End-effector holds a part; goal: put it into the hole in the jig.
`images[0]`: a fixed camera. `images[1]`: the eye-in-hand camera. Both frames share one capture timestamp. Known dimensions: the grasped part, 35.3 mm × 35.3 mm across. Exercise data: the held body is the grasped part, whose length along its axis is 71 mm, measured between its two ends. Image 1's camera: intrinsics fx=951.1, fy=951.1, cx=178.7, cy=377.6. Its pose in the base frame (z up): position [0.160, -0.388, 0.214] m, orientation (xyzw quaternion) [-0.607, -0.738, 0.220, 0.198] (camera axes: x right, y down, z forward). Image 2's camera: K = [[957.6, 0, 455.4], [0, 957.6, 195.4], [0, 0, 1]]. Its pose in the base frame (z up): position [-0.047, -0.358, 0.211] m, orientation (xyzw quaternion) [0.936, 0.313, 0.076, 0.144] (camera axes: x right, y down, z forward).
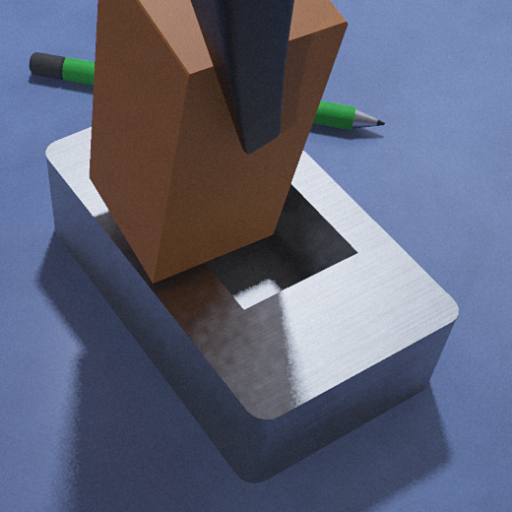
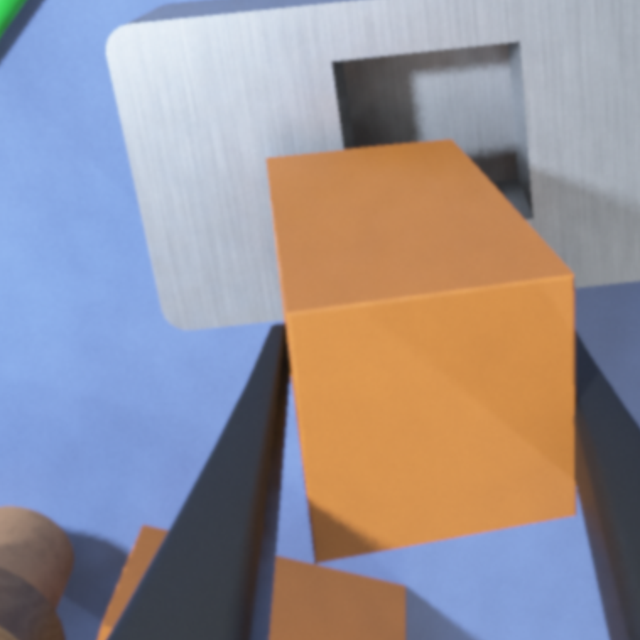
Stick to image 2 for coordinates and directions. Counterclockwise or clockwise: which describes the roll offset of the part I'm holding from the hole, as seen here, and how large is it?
Clockwise, 3°.

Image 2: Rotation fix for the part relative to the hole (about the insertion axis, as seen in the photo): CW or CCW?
CCW

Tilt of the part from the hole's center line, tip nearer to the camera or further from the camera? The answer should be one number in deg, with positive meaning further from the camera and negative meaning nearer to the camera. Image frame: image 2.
1

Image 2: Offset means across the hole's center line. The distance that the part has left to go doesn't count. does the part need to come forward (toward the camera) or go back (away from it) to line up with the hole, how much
forward, 17 mm

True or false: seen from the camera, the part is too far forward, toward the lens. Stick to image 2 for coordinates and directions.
False

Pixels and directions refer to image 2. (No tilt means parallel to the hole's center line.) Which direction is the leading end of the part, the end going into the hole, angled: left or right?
left

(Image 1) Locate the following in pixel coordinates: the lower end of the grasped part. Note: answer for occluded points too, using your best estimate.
x=180, y=206

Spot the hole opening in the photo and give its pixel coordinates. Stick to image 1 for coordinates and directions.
x=261, y=235

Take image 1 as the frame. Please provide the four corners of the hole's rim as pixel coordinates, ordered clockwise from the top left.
x=166, y=218, x=277, y=169, x=358, y=252, x=244, y=309

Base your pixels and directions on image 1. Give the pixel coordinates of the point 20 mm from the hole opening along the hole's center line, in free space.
x=269, y=178

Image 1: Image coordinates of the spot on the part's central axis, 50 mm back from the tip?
x=208, y=65

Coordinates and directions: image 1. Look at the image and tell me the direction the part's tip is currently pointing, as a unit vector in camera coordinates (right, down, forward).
[-0.12, 0.44, 0.89]

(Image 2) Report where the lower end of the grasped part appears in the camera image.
x=367, y=235

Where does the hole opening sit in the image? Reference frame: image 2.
x=435, y=142

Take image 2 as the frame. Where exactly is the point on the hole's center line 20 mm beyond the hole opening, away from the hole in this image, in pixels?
x=439, y=172

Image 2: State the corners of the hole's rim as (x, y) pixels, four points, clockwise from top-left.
x=331, y=61, x=520, y=41, x=533, y=218, x=355, y=238

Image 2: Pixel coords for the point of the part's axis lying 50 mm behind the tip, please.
x=412, y=348

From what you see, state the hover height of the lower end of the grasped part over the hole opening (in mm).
5 mm

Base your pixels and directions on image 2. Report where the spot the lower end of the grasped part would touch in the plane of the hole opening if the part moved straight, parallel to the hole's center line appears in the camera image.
x=368, y=225

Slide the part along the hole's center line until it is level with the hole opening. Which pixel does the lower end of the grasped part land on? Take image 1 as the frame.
x=180, y=221

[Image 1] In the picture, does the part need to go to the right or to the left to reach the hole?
It needs to go to the right.

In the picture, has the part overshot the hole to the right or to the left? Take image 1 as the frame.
It has overshot to the left.

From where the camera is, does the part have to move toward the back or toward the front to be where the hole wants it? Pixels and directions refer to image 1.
front

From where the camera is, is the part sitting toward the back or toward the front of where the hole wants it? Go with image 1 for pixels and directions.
back
